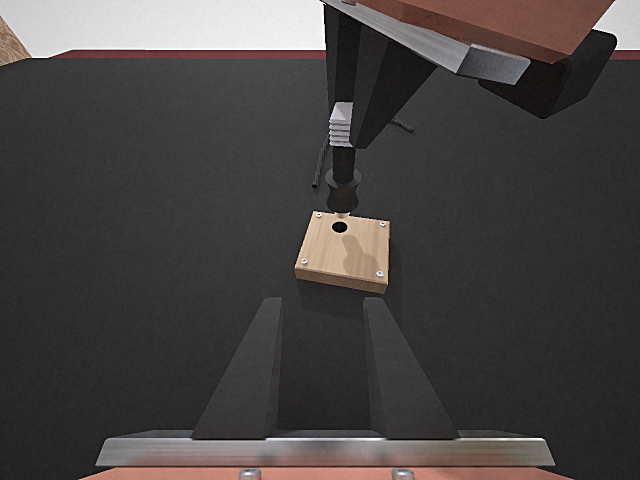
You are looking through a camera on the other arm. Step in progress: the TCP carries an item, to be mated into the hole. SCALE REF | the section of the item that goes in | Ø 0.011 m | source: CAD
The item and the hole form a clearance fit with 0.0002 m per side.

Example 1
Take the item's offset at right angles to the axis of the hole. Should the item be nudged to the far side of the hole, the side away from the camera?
No
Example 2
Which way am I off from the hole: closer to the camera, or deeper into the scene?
Deeper into the scene.
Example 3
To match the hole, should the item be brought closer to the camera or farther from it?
Closer
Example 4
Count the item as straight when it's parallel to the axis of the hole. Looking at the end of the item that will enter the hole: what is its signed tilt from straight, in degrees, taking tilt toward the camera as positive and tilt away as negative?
-4°
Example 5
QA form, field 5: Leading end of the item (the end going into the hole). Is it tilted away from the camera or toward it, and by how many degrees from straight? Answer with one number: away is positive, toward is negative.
4°
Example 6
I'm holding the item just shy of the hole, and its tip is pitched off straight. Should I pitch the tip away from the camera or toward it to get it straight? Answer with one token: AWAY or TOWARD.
TOWARD
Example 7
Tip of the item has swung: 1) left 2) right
2
